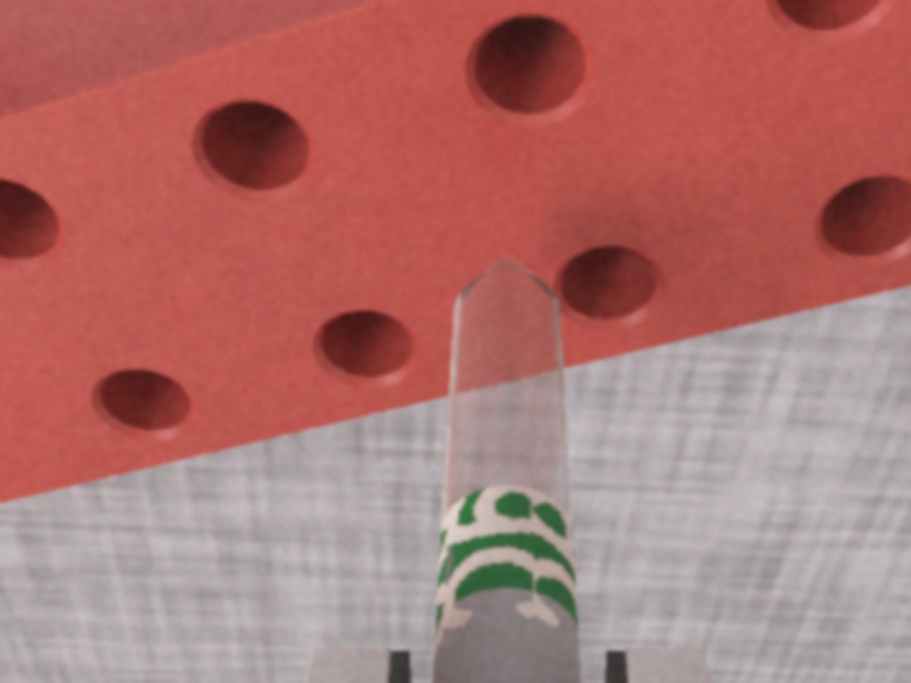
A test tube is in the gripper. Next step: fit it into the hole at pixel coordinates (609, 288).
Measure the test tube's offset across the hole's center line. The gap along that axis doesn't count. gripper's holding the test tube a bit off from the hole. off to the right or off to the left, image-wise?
to the left
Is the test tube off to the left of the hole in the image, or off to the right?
It's off to the left.
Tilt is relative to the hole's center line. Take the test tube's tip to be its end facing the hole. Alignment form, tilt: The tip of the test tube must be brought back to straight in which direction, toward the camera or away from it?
The tip must be brought back 10° toward the camera.
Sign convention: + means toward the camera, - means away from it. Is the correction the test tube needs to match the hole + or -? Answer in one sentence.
The correction is -.
